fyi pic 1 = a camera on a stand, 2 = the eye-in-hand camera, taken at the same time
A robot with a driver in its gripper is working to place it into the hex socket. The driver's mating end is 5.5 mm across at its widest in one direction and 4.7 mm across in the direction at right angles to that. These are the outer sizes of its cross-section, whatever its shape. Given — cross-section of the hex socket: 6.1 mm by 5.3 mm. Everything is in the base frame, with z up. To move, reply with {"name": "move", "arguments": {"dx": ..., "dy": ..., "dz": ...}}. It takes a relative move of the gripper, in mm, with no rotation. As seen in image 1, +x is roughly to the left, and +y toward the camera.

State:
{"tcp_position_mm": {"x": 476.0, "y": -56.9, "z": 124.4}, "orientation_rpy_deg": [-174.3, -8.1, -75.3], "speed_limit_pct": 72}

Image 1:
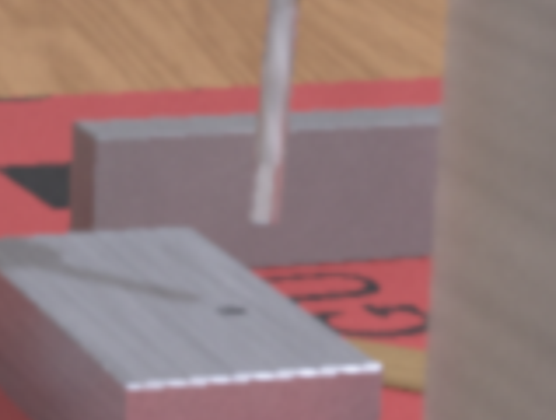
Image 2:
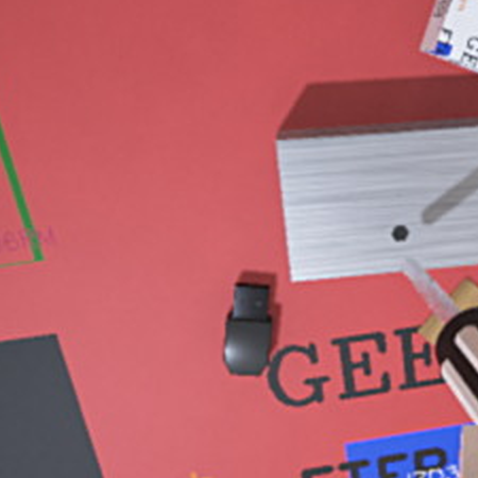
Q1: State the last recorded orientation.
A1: [-174.3, -8.1, -75.3]
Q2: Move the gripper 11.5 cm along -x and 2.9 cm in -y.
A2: {"name": "move", "arguments": {"dx": -115.0, "dy": -29.0, "dz": 0.0}}
